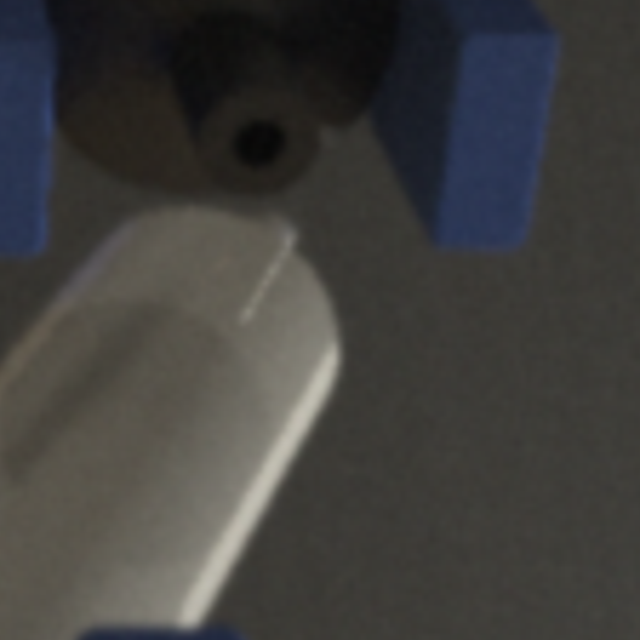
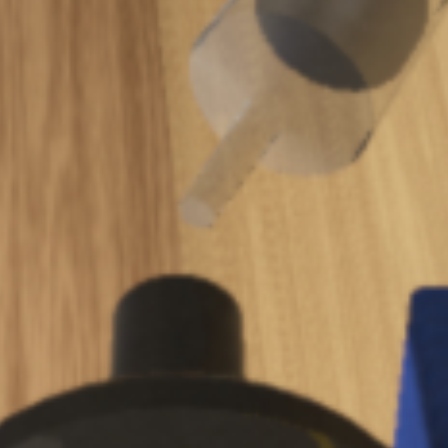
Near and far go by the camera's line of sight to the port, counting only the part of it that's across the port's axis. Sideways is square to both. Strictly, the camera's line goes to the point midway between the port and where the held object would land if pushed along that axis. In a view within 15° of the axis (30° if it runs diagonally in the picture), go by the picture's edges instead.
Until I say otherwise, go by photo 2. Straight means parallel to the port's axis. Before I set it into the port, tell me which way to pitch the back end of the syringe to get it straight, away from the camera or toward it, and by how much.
Away from the camera by 3°
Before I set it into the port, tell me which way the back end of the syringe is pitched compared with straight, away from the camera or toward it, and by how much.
Toward the camera by 3°
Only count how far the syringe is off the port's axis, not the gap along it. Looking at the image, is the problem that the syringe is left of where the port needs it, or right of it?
It's right of it.
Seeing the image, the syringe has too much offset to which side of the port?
The right
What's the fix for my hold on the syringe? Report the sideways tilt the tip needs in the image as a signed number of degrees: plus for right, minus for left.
26°
